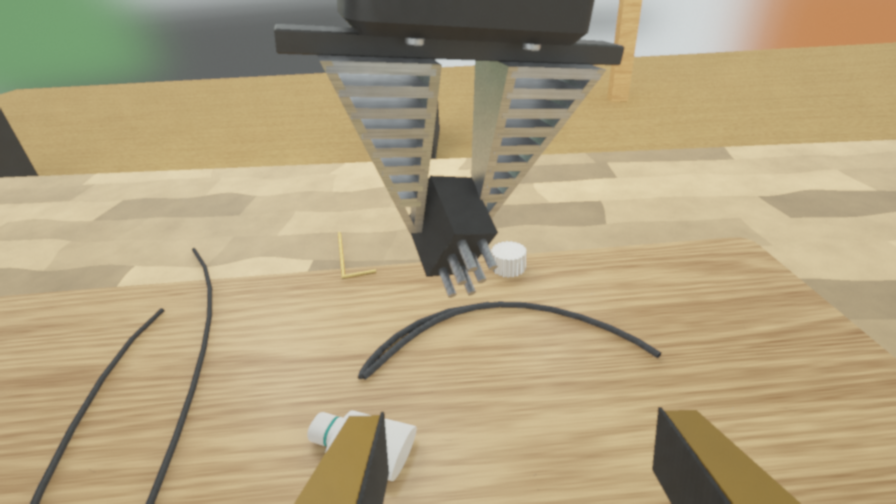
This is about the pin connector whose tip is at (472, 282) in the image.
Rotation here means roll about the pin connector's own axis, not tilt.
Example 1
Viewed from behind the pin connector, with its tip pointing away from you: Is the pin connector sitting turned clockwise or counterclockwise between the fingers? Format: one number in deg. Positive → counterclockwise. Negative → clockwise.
13.0
